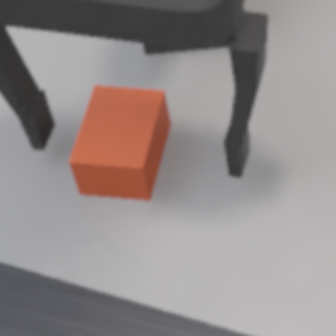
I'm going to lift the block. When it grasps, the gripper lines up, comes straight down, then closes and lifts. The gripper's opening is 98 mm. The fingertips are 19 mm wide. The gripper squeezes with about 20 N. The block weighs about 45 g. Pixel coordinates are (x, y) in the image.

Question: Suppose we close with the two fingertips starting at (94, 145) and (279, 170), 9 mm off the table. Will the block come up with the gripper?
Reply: No
